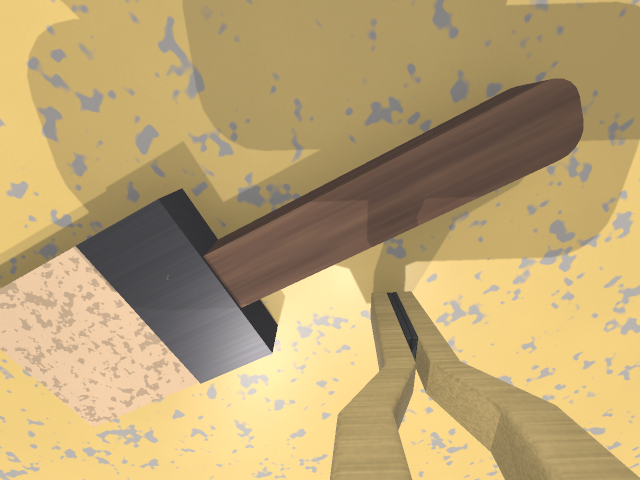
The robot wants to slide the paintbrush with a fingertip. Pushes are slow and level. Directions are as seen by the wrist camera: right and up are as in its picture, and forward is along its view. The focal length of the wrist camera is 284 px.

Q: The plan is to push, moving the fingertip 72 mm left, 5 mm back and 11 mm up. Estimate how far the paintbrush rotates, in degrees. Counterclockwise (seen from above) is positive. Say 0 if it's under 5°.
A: 0
